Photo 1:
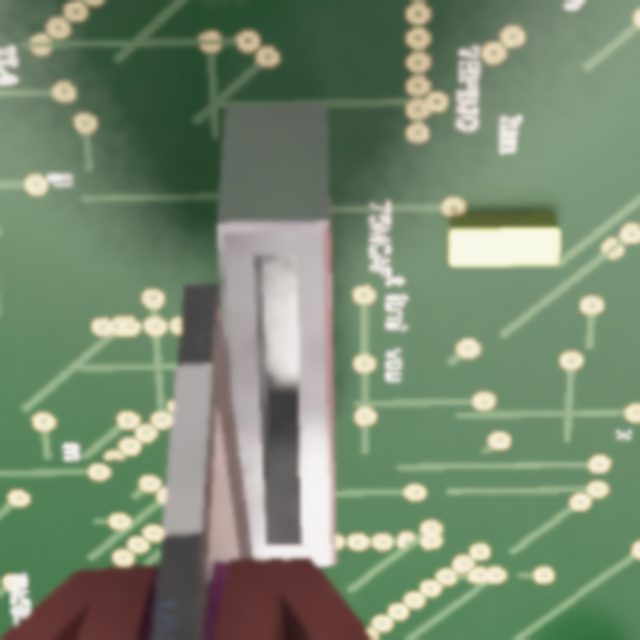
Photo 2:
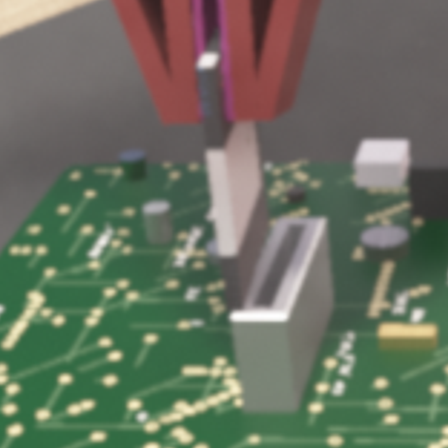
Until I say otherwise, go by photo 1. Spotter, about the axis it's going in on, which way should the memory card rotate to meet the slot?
Clockwise
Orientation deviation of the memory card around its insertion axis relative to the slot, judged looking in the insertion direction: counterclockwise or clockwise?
counterclockwise
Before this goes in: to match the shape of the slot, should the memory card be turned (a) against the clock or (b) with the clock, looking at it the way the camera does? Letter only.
b
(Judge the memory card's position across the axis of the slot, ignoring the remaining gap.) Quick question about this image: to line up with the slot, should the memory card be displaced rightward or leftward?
It should be displaced rightward.
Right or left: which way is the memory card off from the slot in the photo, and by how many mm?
Left, 3.7 mm
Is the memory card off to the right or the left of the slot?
It's off to the left.
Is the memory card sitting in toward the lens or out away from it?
out
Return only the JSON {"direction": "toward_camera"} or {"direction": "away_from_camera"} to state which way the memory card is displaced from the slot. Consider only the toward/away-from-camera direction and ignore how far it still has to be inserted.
{"direction": "away_from_camera"}
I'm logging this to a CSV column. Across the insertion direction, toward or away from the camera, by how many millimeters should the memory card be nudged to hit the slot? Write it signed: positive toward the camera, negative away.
1.9
